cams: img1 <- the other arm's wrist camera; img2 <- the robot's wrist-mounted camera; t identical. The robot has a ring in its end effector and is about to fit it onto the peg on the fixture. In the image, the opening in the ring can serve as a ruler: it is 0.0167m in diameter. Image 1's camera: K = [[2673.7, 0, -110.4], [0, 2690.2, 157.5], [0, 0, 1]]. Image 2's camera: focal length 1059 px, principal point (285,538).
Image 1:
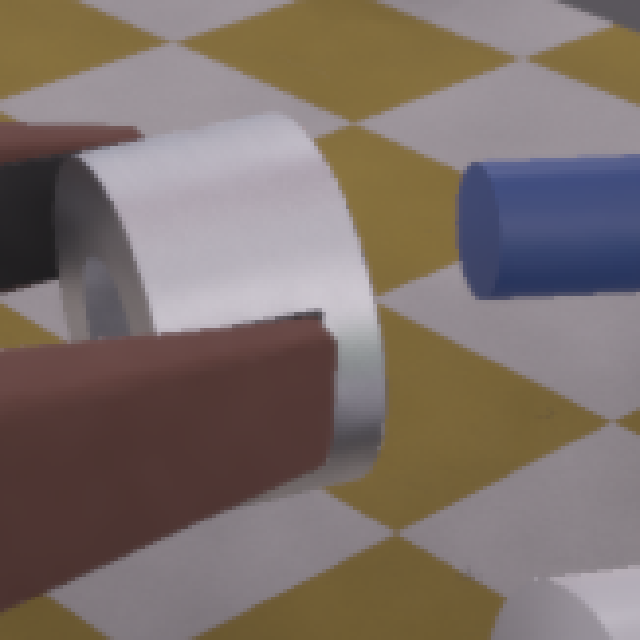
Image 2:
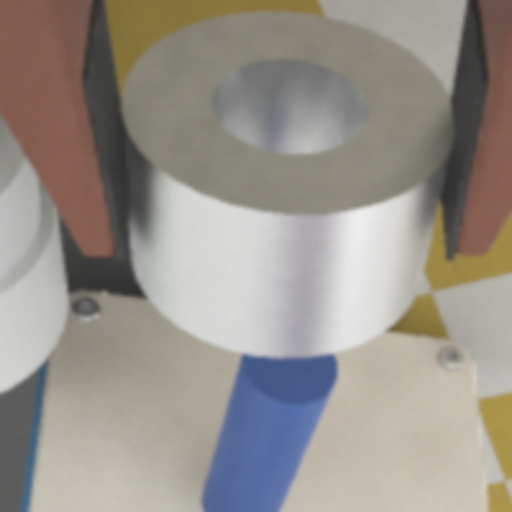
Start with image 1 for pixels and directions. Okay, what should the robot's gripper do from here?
Swing the ring's back end 10 degrees up in the image and 4 degrees away from the camera, pivoting on its leading end. Shift the ring 5 mm up in the image and 3 mm away from the camera. Then push it straight on.
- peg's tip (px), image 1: (477,230)
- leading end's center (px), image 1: (312,294)
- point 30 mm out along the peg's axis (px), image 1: (176,244)
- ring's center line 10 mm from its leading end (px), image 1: (214,317)
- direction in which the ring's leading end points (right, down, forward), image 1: [0.96, -0.21, 0.16]
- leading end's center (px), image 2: (278,252)
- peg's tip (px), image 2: (290,363)
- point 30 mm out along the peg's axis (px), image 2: (346,207)
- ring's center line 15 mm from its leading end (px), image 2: (286,147)
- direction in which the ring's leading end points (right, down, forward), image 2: [-0.07, 0.56, 0.83]
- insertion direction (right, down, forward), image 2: [-0.20, 0.44, 0.87]
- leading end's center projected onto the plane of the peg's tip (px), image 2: (252,338)
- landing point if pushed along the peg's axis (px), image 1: (491,286)
